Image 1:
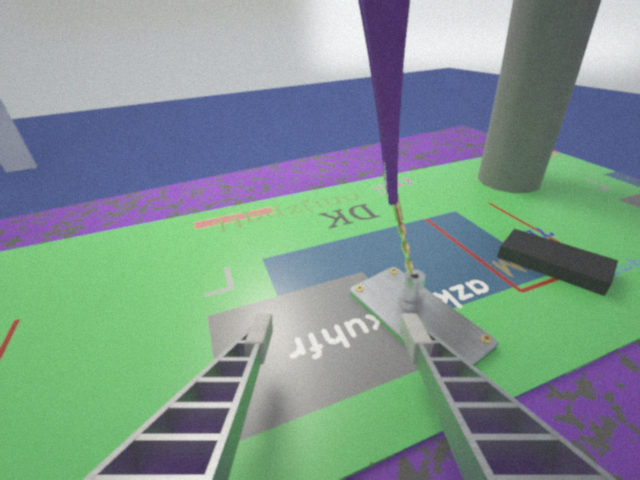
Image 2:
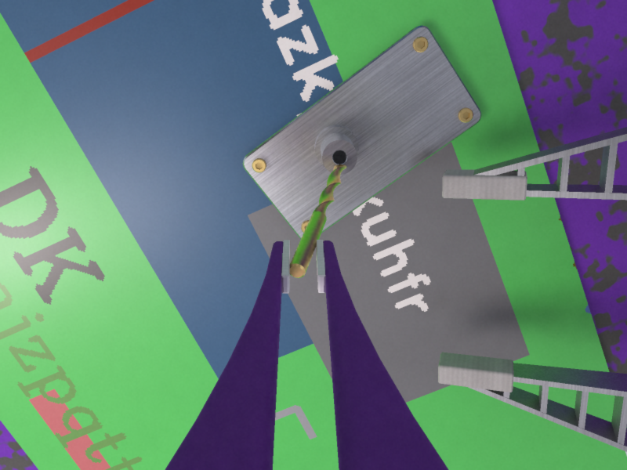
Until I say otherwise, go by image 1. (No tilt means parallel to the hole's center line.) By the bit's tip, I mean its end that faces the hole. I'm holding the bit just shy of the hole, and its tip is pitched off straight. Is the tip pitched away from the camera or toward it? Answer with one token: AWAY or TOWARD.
TOWARD
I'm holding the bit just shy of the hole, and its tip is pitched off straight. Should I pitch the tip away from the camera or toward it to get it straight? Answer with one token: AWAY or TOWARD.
AWAY
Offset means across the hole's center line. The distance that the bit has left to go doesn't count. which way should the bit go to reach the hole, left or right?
right
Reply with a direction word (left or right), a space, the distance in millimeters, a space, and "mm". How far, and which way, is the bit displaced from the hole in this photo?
left 2.7 mm
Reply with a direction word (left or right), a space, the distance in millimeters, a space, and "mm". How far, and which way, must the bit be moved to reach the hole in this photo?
right 2.7 mm
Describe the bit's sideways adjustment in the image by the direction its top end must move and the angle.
Right, 18°
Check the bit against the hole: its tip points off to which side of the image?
Right
